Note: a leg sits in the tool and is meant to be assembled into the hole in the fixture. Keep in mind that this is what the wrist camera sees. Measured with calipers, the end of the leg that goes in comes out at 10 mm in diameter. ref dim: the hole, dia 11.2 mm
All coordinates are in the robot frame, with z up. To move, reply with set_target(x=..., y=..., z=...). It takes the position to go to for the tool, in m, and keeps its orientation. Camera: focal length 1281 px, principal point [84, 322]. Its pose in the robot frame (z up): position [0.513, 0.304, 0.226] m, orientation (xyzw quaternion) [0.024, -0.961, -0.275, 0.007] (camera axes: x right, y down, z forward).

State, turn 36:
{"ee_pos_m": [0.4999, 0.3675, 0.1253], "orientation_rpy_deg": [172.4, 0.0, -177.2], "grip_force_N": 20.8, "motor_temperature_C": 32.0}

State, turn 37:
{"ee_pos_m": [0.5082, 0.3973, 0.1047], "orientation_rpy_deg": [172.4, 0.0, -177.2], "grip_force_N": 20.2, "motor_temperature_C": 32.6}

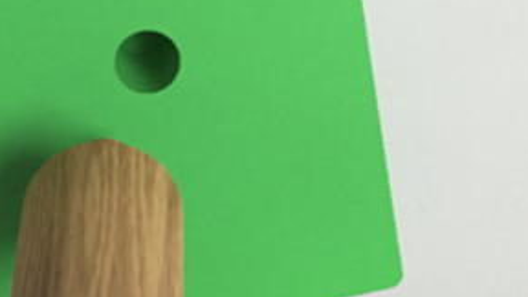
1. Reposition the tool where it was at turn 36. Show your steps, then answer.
Now at [0.5082, 0.3973, 0.1047]
Move by [-0.0083, -0.0298, 0.0206]
x: 0.5082 - 0.0083 = 0.4999
y: 0.3973 - 0.0298 = 0.3675
z: 0.1047 + 0.0206 = 0.1253
=> set_target(x=0.4999, y=0.3675, z=0.1253)
